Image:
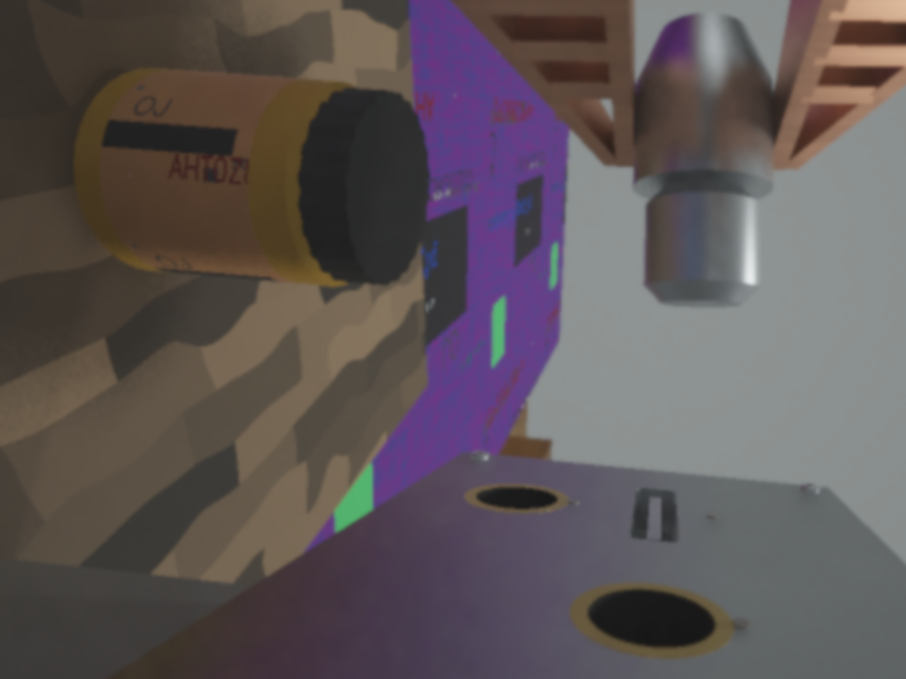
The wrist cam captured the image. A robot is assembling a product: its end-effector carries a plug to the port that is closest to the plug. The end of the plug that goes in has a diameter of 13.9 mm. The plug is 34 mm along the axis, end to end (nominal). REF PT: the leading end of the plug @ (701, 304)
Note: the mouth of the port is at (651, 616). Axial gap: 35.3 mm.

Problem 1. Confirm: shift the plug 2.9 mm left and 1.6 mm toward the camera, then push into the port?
Not yet. Tilt the plug's rear end 4° right and 3° toward the camera, pivoting on its tip. Then make that move, and push it straight in.
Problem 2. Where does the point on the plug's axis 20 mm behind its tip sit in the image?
(702, 142)
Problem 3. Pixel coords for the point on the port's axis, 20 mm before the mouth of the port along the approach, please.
(665, 434)
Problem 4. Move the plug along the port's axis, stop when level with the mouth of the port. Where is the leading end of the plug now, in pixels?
(677, 613)
